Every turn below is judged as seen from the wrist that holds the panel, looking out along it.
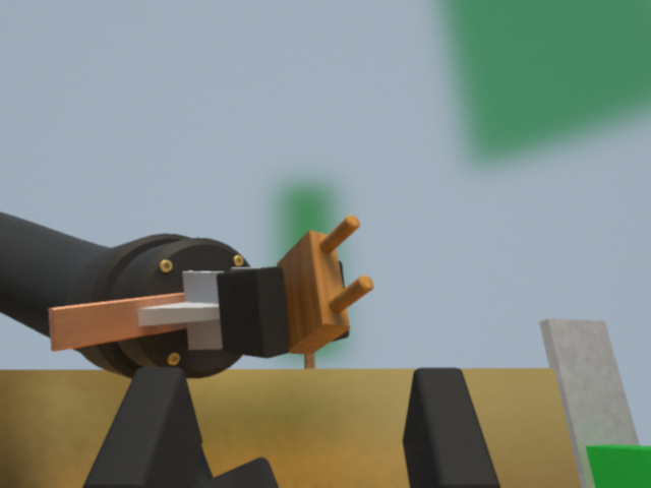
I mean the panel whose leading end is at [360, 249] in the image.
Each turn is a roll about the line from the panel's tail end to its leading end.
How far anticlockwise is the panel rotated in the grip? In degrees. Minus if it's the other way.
+17

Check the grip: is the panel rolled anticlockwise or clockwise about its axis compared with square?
Anticlockwise
